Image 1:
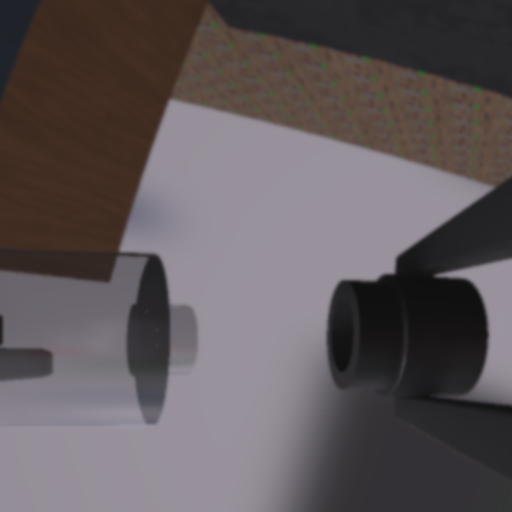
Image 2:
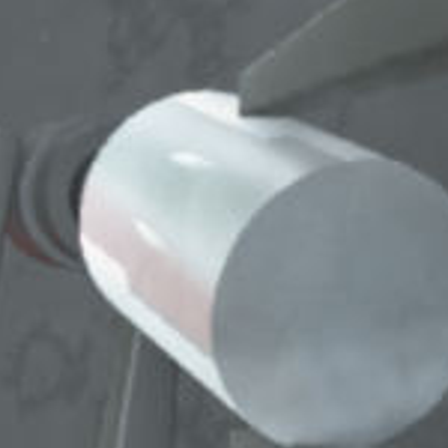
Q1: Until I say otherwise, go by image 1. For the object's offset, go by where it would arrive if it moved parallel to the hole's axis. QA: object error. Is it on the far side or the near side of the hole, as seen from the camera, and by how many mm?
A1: Near side, 0.7 mm
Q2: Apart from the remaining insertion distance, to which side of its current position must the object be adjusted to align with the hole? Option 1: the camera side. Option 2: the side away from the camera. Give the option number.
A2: 2
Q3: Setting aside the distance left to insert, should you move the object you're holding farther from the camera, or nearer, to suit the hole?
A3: Farther
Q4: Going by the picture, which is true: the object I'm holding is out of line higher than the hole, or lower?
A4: lower
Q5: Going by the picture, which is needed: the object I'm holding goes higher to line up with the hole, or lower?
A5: higher
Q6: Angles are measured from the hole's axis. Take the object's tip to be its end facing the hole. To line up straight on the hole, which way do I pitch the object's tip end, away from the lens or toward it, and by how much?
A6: Toward the lens, 11.1°
